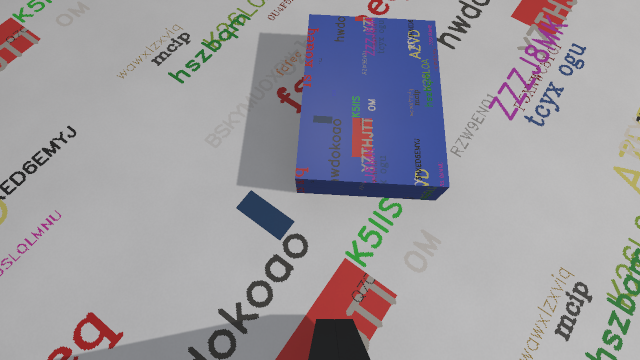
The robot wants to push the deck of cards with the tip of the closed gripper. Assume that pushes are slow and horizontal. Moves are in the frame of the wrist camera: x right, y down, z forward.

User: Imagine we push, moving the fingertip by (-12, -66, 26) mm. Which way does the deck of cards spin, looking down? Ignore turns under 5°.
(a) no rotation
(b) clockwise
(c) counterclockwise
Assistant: b

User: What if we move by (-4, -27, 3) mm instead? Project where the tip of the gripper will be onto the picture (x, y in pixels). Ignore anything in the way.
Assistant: (321, 260)

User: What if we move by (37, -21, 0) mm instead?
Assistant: (438, 279)
